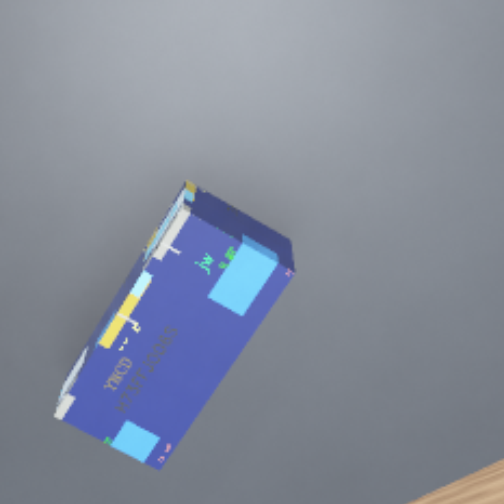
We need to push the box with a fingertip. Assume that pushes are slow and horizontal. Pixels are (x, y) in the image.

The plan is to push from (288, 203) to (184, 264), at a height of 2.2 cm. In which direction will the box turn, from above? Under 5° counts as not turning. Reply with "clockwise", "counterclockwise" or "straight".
counterclockwise
